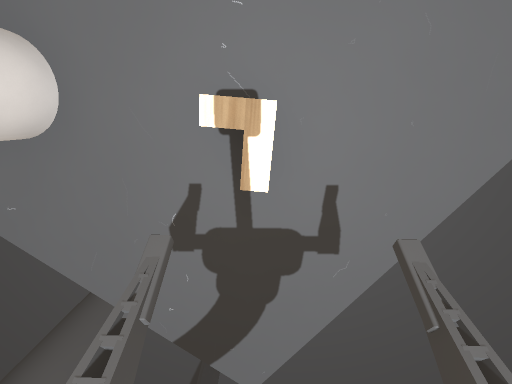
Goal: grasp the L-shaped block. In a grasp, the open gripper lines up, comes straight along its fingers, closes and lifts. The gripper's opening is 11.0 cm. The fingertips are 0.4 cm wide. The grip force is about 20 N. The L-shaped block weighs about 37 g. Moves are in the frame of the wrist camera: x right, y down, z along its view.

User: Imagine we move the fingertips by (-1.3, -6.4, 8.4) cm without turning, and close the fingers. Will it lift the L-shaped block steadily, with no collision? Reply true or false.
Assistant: true

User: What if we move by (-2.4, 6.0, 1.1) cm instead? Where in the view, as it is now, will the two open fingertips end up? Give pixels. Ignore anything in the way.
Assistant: (135, 343) and (337, 349)

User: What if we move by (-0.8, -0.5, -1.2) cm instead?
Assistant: (145, 231) and (390, 235)

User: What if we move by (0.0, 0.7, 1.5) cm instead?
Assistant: (181, 246) and (379, 250)

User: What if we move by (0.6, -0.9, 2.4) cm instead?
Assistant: (196, 215) and (381, 218)

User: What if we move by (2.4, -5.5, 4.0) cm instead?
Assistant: (228, 144) and (396, 145)

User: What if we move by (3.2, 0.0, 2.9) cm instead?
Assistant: (240, 229) and (420, 232)

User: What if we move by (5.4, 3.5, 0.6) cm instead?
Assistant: (279, 303) and (493, 308)
